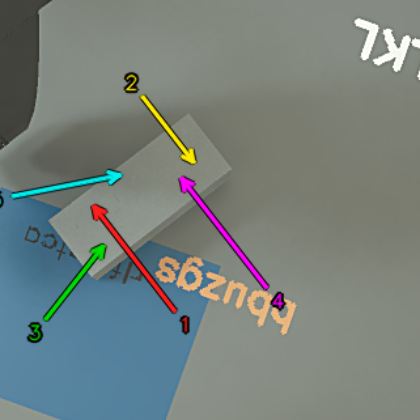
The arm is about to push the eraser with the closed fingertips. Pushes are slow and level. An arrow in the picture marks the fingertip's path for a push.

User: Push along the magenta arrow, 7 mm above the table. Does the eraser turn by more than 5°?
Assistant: Yes.
